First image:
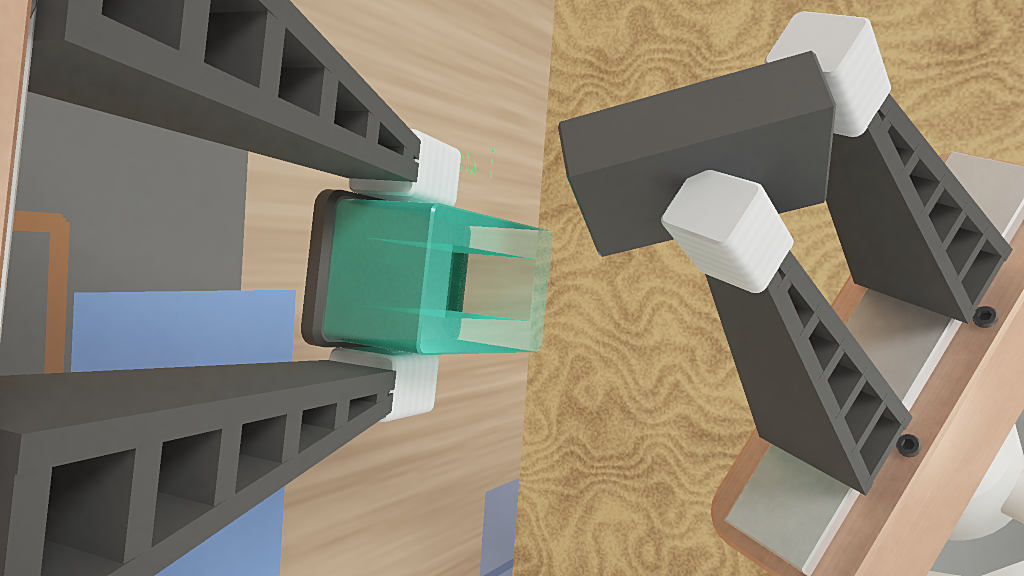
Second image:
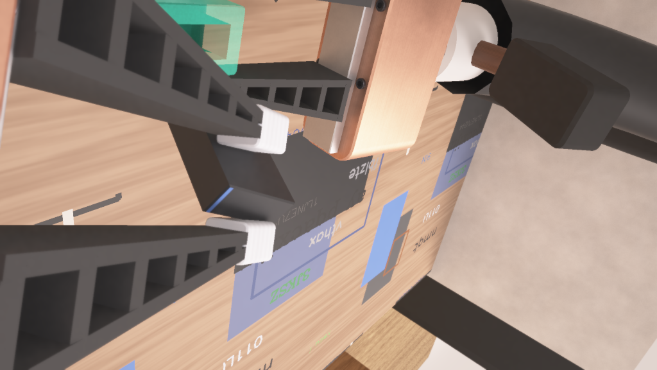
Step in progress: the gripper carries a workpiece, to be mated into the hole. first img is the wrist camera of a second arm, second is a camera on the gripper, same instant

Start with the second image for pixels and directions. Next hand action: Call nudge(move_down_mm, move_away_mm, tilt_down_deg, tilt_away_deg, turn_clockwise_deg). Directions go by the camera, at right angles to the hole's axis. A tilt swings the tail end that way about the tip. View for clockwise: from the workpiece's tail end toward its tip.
nudge(-17.0, -3.5, -26, 9, -22)

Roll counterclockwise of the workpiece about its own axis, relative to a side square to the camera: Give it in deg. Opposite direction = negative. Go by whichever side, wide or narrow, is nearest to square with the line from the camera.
34

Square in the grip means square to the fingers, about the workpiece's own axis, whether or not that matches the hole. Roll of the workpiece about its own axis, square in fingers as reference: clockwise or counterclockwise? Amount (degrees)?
Clockwise, 9°
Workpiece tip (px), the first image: (579, 194)
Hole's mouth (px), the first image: (494, 286)
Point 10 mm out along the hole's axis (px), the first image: (544, 291)
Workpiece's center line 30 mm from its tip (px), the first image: (760, 146)
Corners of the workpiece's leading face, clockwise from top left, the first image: (557, 127), (589, 208), (598, 254), (566, 177)
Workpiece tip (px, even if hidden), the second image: (207, 109)
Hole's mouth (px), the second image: (196, 43)
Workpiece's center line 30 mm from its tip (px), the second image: (240, 181)
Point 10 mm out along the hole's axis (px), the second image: (218, 53)
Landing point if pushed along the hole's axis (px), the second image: (181, 95)
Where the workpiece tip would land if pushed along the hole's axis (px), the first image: (516, 192)

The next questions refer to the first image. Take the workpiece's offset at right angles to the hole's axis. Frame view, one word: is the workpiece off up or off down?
up

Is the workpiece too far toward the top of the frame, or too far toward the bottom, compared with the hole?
Too far toward the top
